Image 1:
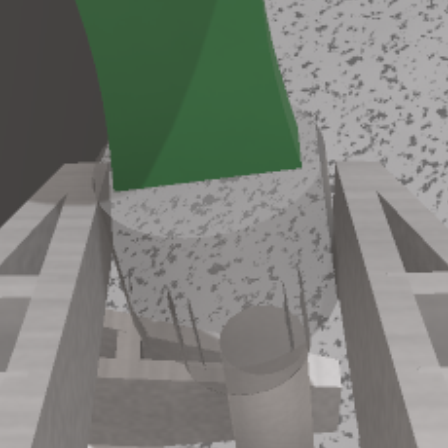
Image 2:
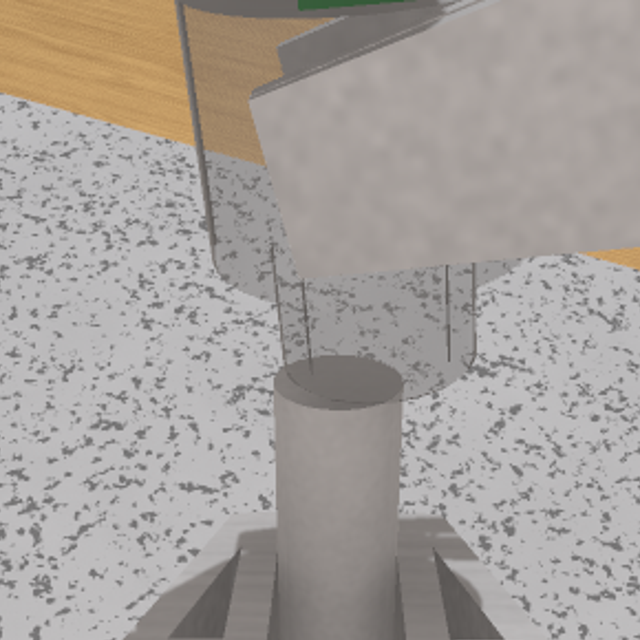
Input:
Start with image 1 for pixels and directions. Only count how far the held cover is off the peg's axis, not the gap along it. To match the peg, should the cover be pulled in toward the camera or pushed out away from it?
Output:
Pushed out
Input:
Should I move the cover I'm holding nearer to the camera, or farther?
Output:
I should move it farther.
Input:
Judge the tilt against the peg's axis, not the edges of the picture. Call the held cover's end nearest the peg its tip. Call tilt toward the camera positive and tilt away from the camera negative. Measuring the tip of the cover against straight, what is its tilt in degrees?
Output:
+5°
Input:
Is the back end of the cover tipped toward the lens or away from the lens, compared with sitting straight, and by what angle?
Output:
Away from the lens, 5°
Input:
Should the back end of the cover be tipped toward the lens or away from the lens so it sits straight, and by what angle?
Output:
Toward the lens, 5°
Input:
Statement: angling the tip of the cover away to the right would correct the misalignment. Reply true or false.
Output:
false
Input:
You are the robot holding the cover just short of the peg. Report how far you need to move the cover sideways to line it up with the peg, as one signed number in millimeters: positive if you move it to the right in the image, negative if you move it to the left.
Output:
+1.8 mm
